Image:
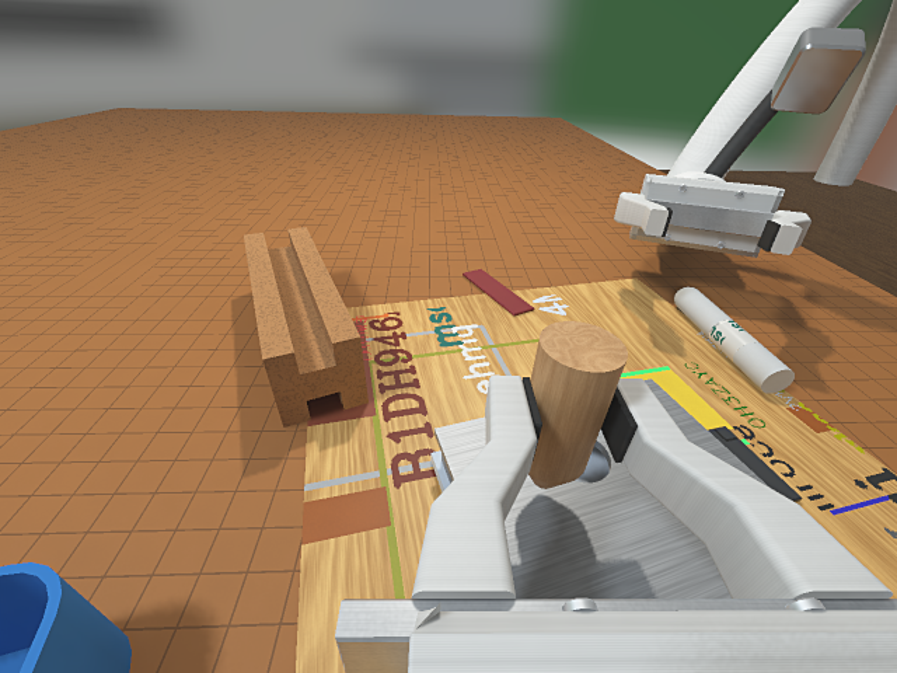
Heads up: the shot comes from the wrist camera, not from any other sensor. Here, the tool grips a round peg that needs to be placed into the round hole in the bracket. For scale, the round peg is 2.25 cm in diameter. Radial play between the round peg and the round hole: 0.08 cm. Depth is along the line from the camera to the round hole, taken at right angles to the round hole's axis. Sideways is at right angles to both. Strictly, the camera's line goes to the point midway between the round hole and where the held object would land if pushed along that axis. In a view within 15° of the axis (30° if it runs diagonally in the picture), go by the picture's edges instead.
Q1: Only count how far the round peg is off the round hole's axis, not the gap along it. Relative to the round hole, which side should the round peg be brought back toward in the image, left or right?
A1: Right

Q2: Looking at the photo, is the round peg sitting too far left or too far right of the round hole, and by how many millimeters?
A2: Too far left, 9.3 mm

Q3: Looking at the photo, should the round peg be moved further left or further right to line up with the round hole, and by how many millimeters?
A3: Further right, 9.3 mm

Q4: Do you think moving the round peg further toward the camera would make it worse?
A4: Yes
